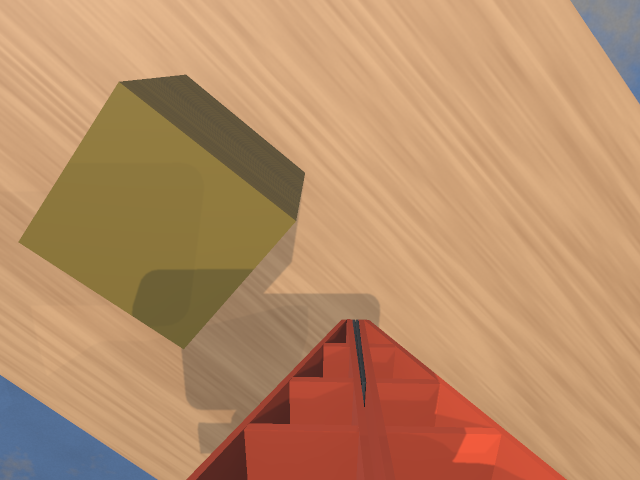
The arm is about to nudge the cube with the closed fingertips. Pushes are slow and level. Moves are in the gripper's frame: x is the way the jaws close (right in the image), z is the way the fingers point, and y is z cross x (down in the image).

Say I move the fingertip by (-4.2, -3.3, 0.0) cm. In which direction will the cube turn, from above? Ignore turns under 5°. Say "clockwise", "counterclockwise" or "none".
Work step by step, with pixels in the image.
The push goes from (354, 337) to (208, 235).
In the image, it goes mostly left.
The center of mass is at (184, 201). Projected to the push's height, it's at (175, 211).
The push's line passes through the center of mass.
Pushing left, through the center of mass, slides it with almost no turn.
Answer: none
